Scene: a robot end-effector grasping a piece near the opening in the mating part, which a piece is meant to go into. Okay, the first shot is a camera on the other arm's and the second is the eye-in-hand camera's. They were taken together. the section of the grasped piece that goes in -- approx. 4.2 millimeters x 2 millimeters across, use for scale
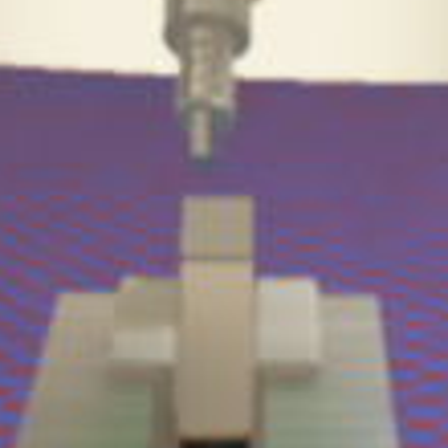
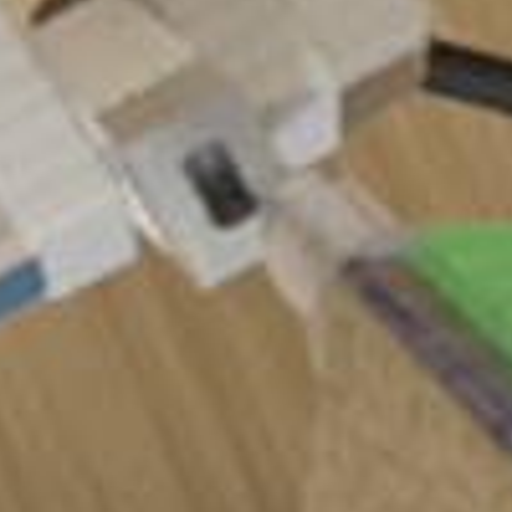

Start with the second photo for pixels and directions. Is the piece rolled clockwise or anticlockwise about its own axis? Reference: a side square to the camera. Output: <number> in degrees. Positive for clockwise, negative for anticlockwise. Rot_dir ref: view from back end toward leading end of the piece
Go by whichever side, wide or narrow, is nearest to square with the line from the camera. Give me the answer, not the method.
+22
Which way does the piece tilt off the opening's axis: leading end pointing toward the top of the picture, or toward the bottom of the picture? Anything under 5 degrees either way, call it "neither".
Up
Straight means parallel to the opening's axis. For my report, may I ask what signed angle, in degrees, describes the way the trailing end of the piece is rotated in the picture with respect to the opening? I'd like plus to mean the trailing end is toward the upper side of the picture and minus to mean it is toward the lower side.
-8°
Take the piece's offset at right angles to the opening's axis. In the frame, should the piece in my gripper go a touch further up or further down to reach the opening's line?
down
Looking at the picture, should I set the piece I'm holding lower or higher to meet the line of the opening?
lower
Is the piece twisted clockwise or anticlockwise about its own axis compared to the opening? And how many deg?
Clockwise, 7 degrees
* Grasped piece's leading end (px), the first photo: (204, 163)
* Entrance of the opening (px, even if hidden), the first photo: (219, 210)
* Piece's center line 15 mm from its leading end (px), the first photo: (206, 38)
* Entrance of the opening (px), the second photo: (221, 187)
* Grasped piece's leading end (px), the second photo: (280, 200)
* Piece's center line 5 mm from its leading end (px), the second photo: (322, 242)
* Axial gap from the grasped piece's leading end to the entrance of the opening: 5 mm
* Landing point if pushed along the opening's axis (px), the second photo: (248, 172)
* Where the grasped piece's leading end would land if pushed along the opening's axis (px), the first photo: (203, 210)
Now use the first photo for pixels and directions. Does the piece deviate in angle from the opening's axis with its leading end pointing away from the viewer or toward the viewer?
Toward
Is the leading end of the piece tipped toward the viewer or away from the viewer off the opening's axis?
Toward
